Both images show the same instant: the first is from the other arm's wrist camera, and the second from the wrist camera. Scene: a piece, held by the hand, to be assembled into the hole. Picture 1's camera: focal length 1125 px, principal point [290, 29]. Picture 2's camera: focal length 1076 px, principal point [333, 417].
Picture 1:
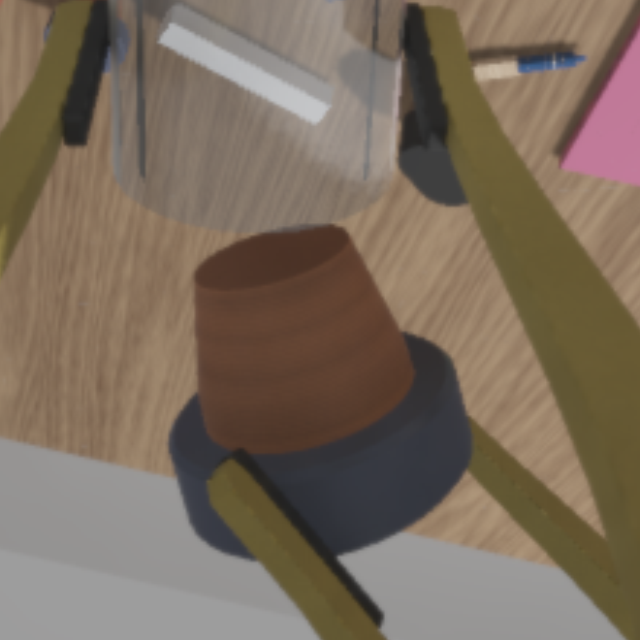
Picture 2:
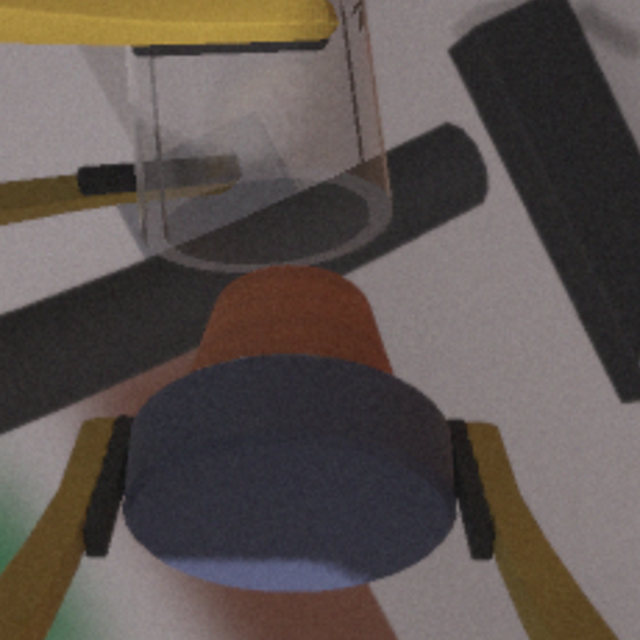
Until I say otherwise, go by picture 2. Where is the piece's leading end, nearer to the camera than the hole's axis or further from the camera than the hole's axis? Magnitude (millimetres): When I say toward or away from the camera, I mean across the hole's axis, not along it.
nearer, 2.0 mm
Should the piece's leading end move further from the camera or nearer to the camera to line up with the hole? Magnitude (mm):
further, 2.0 mm
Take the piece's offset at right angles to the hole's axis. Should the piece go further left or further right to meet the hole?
left
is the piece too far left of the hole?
no
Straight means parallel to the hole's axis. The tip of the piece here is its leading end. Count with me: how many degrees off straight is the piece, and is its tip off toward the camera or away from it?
20 degrees, away from the camera.
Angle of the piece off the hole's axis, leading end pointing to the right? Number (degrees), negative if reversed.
6
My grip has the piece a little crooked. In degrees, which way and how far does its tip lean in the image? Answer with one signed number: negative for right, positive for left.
-6°
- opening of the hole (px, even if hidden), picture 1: [254, 160]
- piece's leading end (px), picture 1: [271, 255]
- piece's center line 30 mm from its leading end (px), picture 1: [326, 457]
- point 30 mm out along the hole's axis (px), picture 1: [248, 355]
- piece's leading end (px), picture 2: [293, 317]
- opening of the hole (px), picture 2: [267, 225]
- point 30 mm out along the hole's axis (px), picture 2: [289, 429]
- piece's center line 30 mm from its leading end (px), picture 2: [290, 509]
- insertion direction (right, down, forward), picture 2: [-0.11, -0.97, 0.22]
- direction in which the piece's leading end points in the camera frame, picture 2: [-0.01, -0.84, 0.54]
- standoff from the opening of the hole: 14.7 mm
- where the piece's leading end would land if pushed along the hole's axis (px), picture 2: [282, 218]
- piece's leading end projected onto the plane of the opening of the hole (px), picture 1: [274, 156]
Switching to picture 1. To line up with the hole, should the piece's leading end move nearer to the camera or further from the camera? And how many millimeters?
nearer, 1.3 mm
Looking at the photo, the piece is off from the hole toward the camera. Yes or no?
No
